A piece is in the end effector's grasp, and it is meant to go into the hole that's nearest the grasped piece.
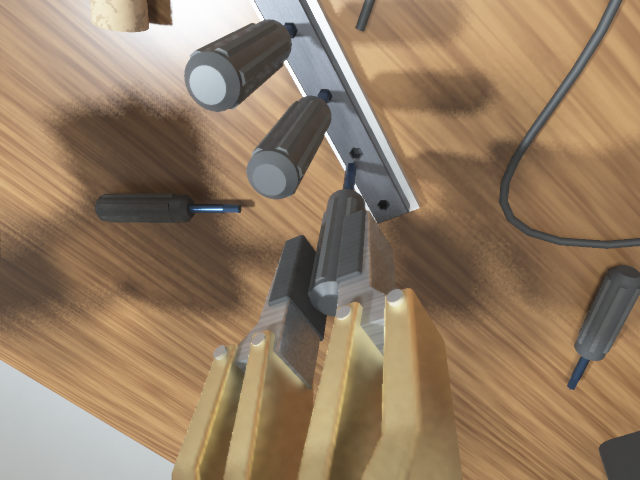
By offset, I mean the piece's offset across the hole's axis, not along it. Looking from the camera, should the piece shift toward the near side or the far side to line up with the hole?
Near side
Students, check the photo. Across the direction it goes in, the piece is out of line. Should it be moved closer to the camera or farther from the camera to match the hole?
Closer
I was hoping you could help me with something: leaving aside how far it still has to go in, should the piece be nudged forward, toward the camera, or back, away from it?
forward
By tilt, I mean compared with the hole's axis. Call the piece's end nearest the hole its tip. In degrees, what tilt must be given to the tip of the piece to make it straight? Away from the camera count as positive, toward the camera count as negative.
+2°
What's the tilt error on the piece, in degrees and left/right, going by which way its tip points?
6° left
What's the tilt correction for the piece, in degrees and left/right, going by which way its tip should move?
6° right
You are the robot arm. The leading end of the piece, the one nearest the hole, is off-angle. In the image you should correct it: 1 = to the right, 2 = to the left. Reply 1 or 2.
1
